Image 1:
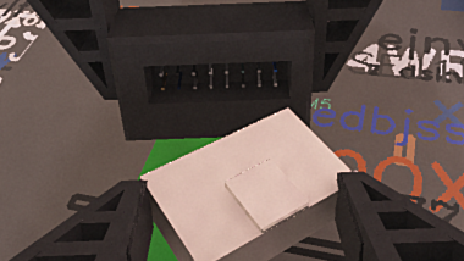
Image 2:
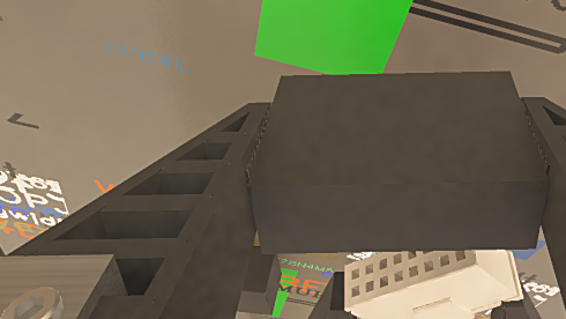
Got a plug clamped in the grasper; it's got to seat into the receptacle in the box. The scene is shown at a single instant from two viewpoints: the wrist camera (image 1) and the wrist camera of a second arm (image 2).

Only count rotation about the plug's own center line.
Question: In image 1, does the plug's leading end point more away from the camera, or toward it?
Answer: away
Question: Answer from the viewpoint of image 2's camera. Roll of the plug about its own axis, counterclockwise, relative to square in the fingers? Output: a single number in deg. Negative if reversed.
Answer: 4
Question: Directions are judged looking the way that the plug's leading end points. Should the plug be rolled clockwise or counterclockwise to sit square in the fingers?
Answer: counterclockwise
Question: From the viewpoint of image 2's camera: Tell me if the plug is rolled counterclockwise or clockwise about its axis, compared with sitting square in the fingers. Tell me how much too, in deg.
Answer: 4 degrees counterclockwise
